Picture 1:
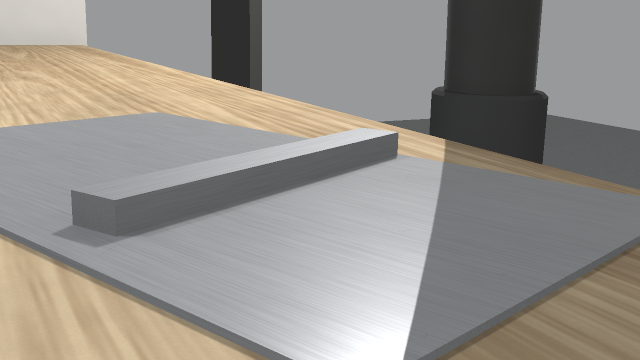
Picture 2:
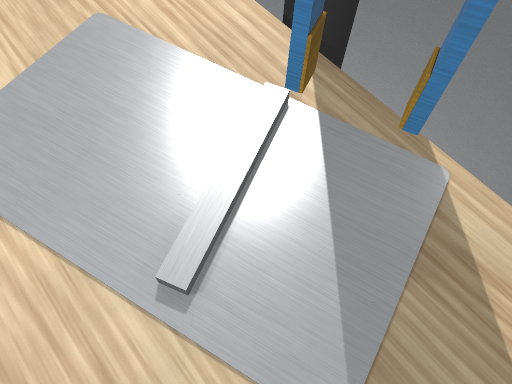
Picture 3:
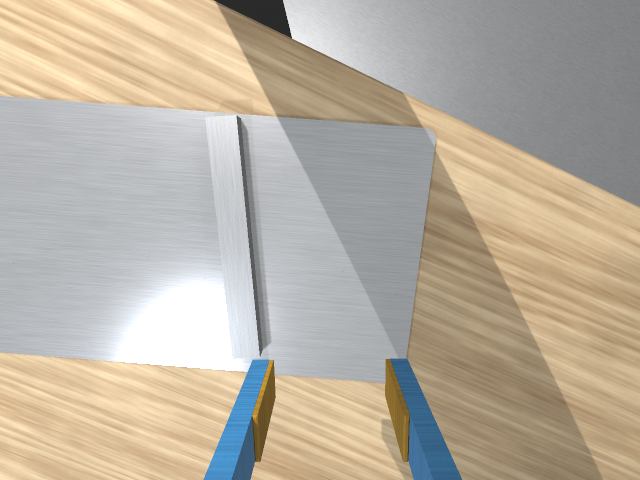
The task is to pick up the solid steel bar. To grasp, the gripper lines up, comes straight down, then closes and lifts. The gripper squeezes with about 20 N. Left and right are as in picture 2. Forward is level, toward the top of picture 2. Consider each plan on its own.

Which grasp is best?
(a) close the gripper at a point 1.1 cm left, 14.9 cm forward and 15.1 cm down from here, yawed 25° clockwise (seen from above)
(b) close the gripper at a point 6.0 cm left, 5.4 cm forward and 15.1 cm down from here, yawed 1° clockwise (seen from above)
(b)

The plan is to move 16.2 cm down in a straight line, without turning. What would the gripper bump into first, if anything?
The table

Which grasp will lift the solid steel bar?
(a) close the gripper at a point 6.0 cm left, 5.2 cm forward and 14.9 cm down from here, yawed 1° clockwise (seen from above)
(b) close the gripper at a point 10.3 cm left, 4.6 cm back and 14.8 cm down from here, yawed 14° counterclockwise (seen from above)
(a)
